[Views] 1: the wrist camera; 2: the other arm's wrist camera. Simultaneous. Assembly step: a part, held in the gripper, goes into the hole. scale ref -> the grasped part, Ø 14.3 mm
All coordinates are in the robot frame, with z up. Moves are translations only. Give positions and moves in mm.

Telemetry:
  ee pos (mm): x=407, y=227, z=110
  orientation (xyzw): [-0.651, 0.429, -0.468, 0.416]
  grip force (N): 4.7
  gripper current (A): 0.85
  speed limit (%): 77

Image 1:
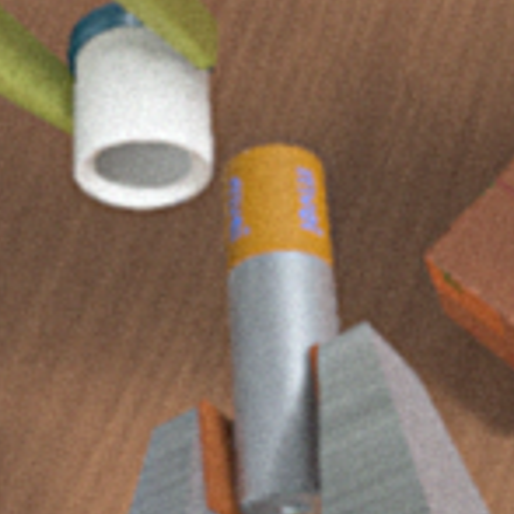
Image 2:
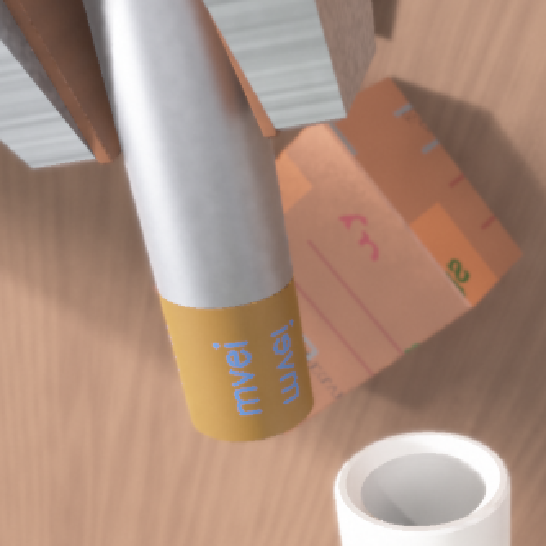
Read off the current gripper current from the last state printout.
0.85 A
